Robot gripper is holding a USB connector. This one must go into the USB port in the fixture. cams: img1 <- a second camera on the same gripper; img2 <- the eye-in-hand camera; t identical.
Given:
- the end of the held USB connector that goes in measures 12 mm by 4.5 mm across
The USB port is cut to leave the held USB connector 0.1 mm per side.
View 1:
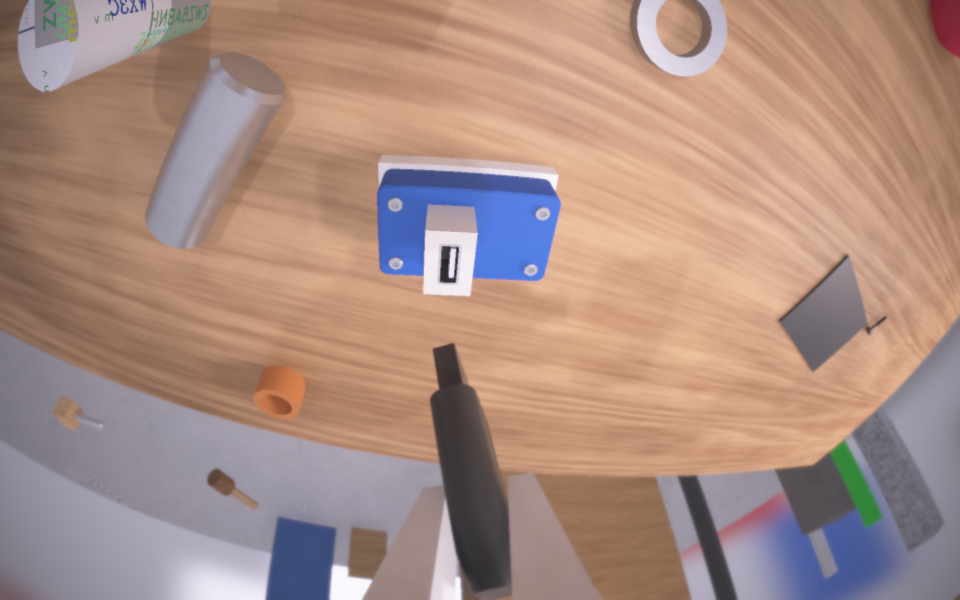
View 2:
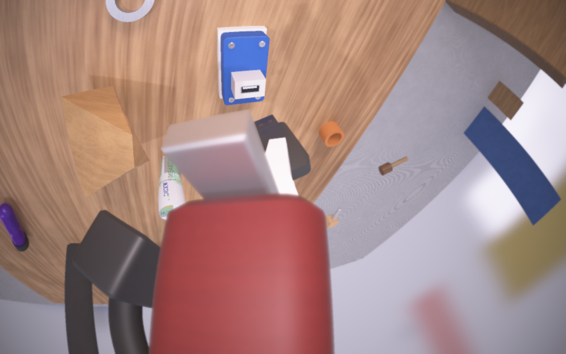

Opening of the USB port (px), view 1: (449, 265)
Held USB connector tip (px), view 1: (450, 363)
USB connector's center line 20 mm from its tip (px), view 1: (468, 448)
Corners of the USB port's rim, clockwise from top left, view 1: (441, 245), (459, 246), (456, 283), (439, 282)
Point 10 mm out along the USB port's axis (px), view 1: (449, 287)
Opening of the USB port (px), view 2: (250, 89)
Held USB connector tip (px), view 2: (263, 121)
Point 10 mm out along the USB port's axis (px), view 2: (253, 96)
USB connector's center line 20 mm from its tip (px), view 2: (275, 140)
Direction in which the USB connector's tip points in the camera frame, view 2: [-0.35, -0.65, 0.67]
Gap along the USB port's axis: 36.2 mm
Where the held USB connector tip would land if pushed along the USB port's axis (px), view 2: (248, 89)
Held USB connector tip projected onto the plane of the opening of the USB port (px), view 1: (449, 262)

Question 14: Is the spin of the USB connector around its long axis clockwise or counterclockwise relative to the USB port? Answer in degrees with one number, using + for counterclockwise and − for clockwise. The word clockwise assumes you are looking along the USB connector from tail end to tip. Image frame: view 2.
18

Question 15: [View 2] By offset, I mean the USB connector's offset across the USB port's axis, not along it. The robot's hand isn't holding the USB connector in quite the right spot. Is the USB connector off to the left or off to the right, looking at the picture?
It's off to the left.

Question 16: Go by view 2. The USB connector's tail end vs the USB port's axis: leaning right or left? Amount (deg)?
4° right

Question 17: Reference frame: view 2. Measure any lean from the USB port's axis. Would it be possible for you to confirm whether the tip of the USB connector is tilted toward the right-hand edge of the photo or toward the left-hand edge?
It is tilted toward the left-hand edge.

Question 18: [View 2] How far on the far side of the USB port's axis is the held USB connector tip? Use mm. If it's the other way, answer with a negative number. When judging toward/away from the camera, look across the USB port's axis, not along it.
-0.3

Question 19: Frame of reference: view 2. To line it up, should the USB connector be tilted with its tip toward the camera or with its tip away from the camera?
Tilt it 7° with its tip toward the camera.

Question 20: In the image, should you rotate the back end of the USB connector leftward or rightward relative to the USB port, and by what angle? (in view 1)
Leftward, 8°
